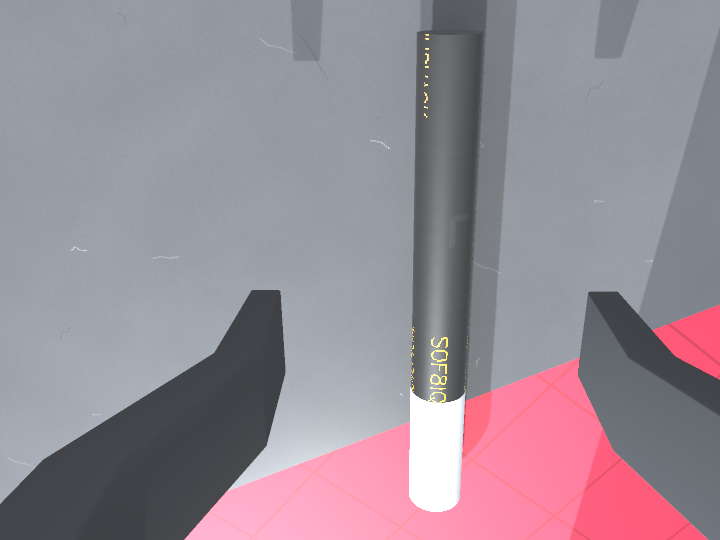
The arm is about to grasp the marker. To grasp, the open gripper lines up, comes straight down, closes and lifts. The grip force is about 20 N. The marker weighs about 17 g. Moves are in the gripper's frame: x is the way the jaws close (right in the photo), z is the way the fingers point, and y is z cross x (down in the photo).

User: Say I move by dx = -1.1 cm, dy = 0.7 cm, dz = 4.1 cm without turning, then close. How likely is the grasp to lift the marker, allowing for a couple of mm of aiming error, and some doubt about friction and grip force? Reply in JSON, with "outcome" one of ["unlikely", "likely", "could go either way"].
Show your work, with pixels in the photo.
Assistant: Open fingertips: (266, 286) and (501, 287)
Their height above the table: 0.4 cm
Way in: clear.
The fingers overlap it by 1.2 cm from their tips.
Width at the pads: 1.5 cm
Once gripped, the pads press on it head-on.
Weight: about 17 g
Center of mass: (441, 297), 0.2 cm horizontally from the middle of where it's gripped
The pads can hold that.
Answer: {"outcome": "likely"}

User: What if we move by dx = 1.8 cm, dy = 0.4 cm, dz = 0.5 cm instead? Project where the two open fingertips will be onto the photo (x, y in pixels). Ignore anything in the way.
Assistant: (362, 338) and (653, 340)

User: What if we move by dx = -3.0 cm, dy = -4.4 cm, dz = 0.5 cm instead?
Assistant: (129, 134) and (451, 132)

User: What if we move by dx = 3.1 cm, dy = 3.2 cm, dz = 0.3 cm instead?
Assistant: (416, 444) and (693, 448)
